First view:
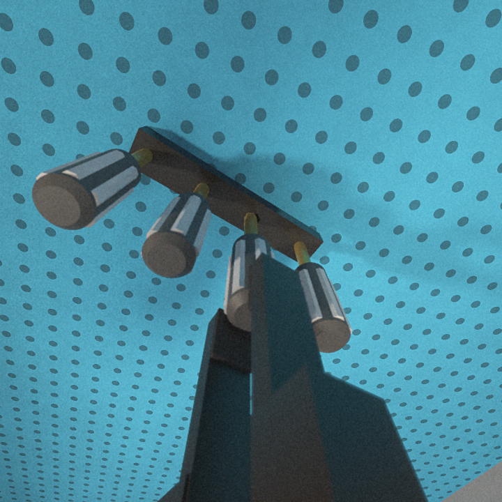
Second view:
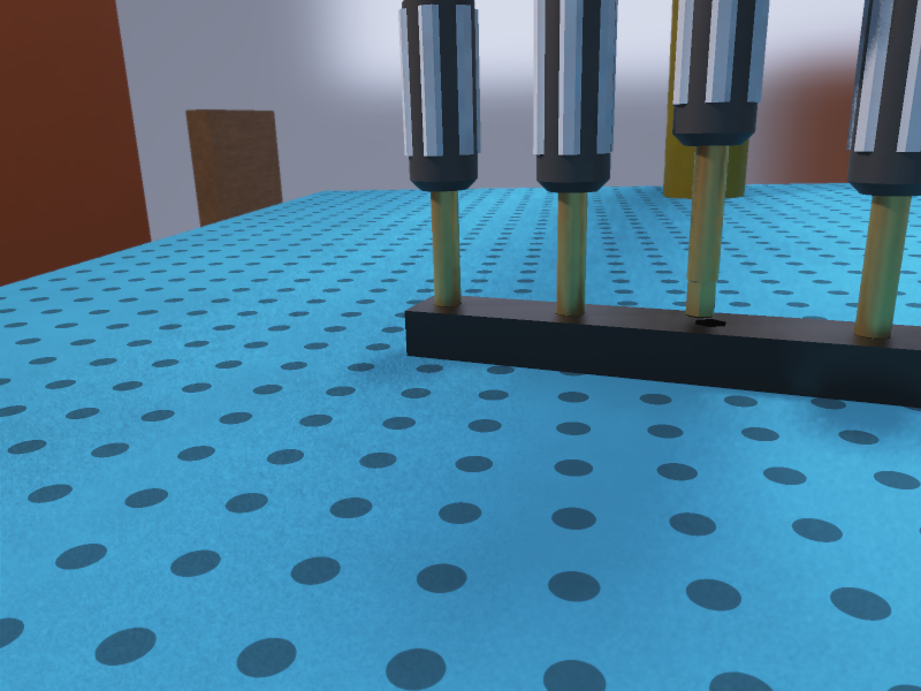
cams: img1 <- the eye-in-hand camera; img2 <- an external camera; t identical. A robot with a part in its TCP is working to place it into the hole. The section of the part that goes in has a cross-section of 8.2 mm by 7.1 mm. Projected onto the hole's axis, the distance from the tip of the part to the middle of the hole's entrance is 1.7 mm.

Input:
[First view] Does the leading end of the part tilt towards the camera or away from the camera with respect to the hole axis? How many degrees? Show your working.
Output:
If it were straight, the part would be seen about 22° from end-on
It's seen about 21° from end-on
Its tail end leans 22 - 21 = 1° towards the camera, so its leading end points away from the camera
So: away, 1 degree
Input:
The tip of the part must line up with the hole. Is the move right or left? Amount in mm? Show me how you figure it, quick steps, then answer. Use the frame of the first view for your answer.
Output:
Leading end at (250, 217), hole at (253, 219)
Gap along the axis ≈ 1.7 mm
Pushed straight in, it lands at (250, 216)
Its miss has a component of 3.2 px left
Scale that way ≈ 1.49 px/mm
Offset = 3.2 / 1.49 = 2.1 mm
So: right, 2.1 mm
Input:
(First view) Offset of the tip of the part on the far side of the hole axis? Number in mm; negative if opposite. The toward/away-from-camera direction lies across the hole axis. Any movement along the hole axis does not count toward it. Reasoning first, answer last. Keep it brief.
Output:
The first view: leading end at (250, 217), hole at (253, 219)
The second view: leading end at (699, 315), hole at (710, 322)
Let g be the gap along the axis, d the offset away from the first view's camera, and s the offset to the right in the first view
s ≈ -2.1 mm
In the first view it looks -1.4 mm out along the axis: 0.39 g + 0.92 d + 0.01 s = -1.4
In the second view it looks 1.8 mm out along the axis: 0.97 g - 0.22 d + 0.12 s = 1.8
Solving: g = 1.6 mm, d = -2.2 mm
So: -2.2
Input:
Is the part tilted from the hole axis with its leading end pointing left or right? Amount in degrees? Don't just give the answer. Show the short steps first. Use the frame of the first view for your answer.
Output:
Leading end at (250, 217)
50 mm back along its center line: (251, 253)
If it were straight, that would be at (250, 255)
The difference has a component of 1.3 px right
At about 1.98 px/mm, that's 1.3 / 1.98 = 0.7 mm
Its tail end leans asin(0.7 / 50) = 1° that way, so its leading end points left
So: left, 1 degree
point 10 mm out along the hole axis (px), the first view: (253, 225)
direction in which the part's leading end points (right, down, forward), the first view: [-0.01, -0.47, 0.88]
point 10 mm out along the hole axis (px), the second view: (713, 286)
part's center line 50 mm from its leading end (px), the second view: (713, 121)
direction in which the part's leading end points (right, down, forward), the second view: [0.02, 0.96, 0.28]
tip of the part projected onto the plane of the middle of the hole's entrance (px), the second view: (699, 321)
